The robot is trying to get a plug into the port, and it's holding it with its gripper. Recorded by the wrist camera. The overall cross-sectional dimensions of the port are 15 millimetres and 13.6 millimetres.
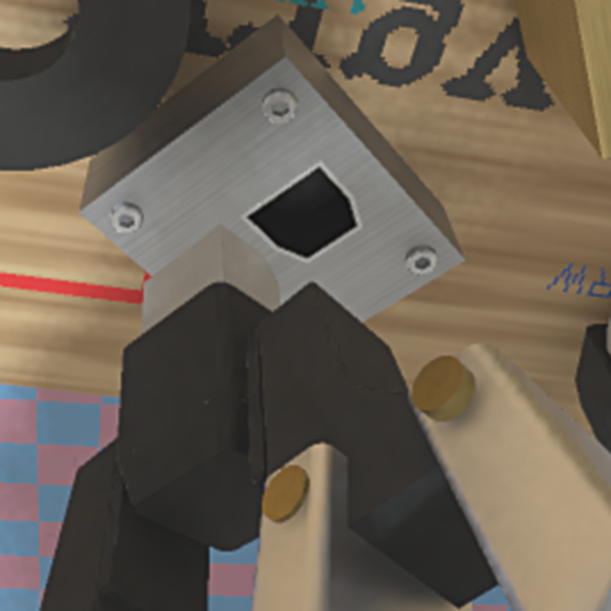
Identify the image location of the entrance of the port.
[307, 217]

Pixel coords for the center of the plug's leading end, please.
[217, 276]

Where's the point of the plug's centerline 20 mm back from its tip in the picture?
[222, 401]

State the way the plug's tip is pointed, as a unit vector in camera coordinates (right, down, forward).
[-0.05, -0.62, 0.78]

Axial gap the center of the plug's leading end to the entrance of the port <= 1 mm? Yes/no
No

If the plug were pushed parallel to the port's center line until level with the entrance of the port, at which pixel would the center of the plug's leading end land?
[215, 173]

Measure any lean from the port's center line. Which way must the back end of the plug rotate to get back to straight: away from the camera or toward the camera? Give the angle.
Toward the camera, 6°

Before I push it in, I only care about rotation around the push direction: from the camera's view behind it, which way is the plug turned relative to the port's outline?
Counterclockwise

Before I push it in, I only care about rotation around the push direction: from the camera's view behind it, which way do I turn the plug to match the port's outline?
Clockwise

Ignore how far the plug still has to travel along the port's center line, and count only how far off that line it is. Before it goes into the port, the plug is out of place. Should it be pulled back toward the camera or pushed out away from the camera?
Pushed out

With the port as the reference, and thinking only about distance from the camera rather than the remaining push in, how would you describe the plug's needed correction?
Further from the camera

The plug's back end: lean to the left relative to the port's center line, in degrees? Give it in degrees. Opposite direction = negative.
-1
